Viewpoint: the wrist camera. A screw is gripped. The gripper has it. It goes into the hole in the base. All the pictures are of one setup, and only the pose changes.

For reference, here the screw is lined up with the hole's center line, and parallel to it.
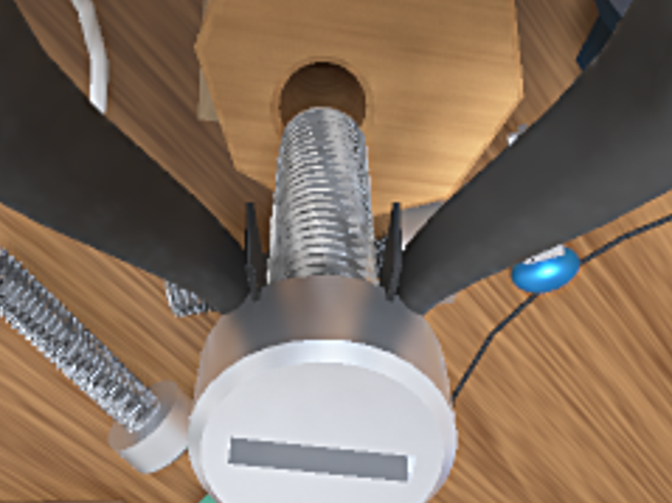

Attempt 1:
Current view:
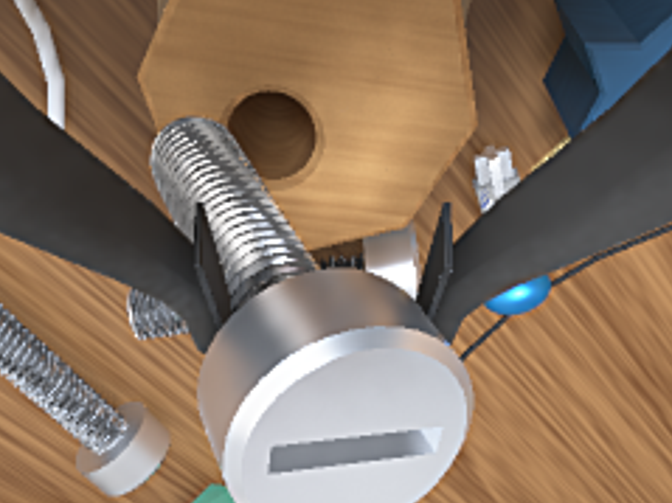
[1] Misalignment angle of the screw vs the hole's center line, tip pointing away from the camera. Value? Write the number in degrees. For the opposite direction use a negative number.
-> +5.1
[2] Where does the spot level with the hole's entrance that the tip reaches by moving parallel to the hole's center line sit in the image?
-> [199, 130]
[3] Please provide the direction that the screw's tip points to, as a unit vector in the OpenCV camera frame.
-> [-0.33, -0.65, 0.68]
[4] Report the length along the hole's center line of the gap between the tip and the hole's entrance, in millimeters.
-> 15

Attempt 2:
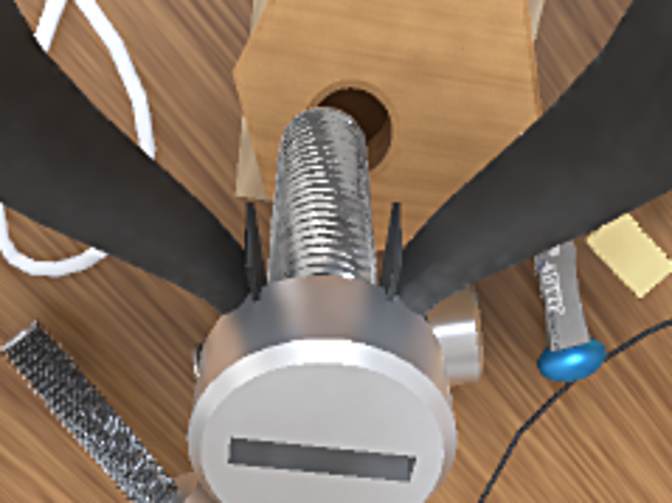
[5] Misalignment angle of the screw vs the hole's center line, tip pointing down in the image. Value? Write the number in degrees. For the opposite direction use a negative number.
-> -15.0
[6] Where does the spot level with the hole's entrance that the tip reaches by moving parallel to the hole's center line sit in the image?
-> [328, 131]
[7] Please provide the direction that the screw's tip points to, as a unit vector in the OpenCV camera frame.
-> [0.00, -0.70, 0.72]
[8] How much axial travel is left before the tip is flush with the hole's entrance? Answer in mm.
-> Unclear when looking along the axis: probably 20 to 45 mm. A side view would settle it.

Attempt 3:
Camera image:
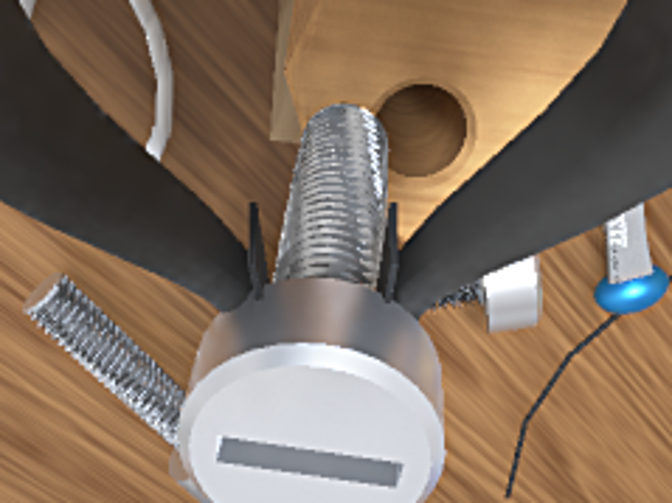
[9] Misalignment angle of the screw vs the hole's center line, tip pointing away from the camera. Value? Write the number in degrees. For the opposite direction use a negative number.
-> -0.2
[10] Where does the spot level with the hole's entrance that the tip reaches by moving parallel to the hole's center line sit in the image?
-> [344, 140]
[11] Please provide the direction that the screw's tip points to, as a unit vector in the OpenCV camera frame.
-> [0.06, -0.70, 0.71]
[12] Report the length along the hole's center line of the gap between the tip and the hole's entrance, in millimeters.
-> 3

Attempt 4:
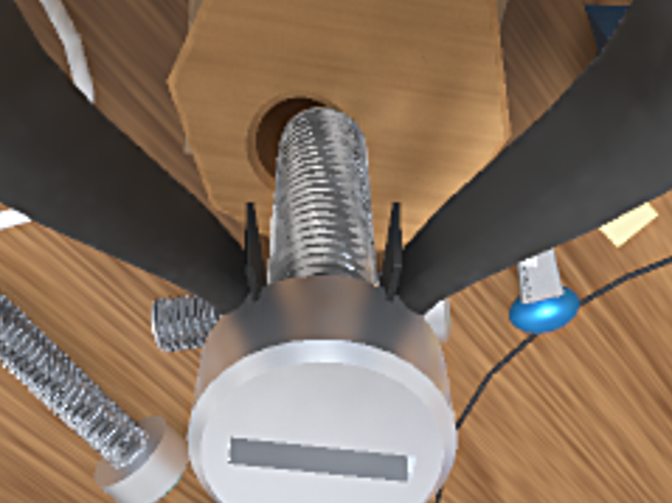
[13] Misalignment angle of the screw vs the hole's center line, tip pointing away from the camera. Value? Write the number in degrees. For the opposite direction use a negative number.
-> -1.5
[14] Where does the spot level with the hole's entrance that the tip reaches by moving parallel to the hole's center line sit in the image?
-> [323, 136]
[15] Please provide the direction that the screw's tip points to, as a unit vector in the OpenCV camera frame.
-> [0.00, -0.70, 0.72]
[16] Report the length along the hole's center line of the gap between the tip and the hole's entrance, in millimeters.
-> 7

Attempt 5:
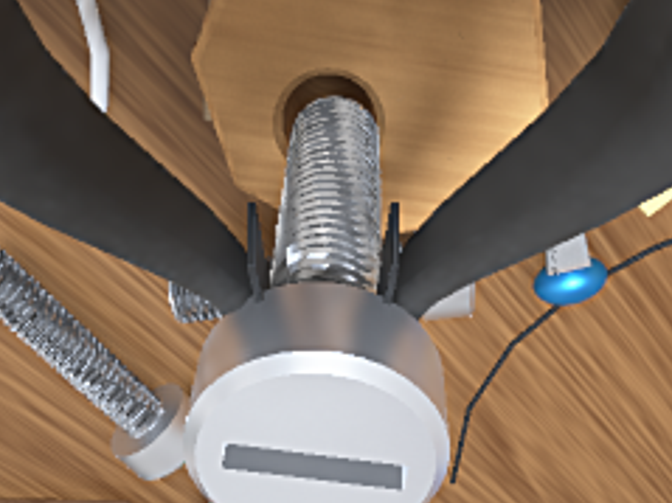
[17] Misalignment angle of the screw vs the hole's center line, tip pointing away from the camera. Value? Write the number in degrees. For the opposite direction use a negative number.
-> 0.0
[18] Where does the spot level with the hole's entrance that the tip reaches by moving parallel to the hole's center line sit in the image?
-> [335, 132]
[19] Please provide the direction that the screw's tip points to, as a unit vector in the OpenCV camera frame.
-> [0.04, -0.72, 0.69]
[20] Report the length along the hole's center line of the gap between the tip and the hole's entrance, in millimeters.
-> 3

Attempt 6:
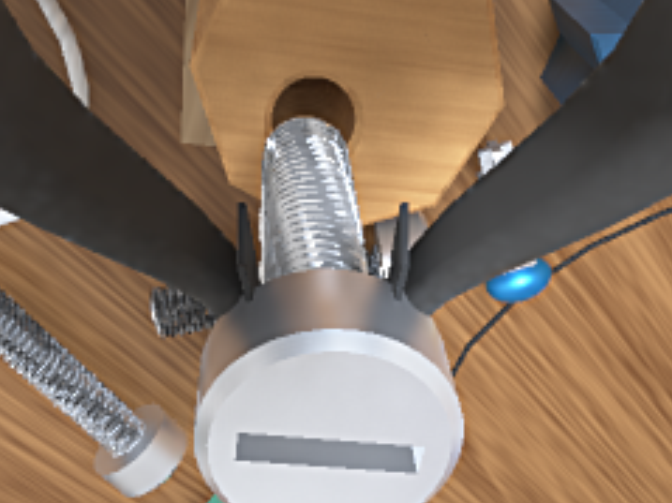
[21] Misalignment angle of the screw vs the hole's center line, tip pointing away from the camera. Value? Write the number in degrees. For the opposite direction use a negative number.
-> -0.5
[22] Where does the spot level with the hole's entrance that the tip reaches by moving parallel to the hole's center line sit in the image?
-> [299, 115]
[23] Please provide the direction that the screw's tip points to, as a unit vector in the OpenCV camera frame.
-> [-0.05, -0.67, 0.74]
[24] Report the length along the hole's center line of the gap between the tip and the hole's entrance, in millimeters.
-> 28

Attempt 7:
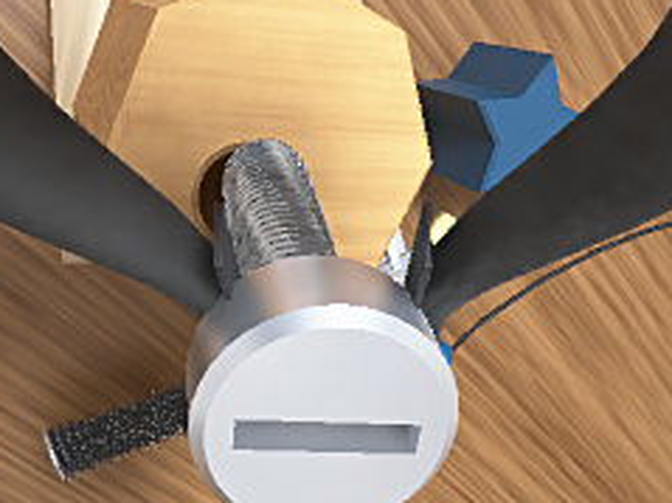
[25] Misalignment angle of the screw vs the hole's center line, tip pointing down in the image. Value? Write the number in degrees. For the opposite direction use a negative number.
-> -6.9
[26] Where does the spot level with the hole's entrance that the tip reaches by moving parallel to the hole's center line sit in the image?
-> [262, 178]
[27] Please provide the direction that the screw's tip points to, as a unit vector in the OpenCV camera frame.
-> [-0.14, -0.61, 0.78]
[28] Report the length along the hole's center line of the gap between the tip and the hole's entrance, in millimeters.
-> 2
